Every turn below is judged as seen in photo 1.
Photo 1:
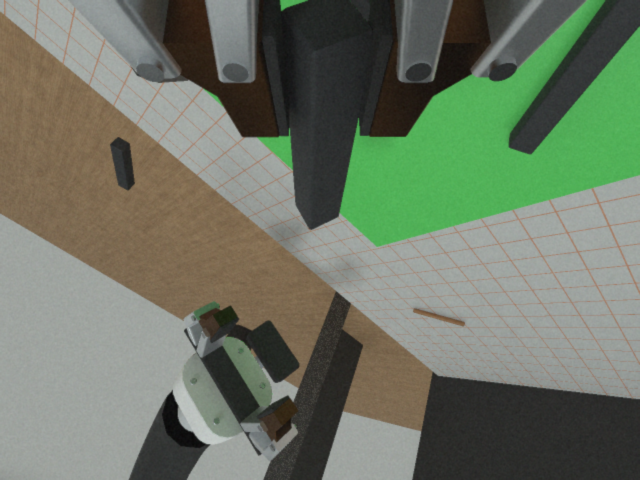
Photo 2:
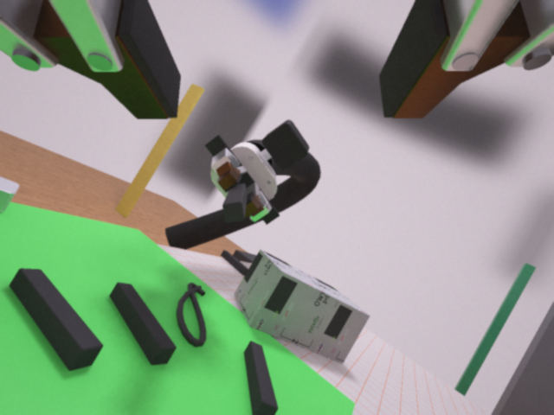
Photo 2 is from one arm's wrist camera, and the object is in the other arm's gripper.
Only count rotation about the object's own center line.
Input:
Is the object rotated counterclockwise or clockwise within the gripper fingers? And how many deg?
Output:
28.0 degrees counterclockwise
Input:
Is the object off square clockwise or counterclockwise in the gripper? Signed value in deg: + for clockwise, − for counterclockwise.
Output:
-28.0
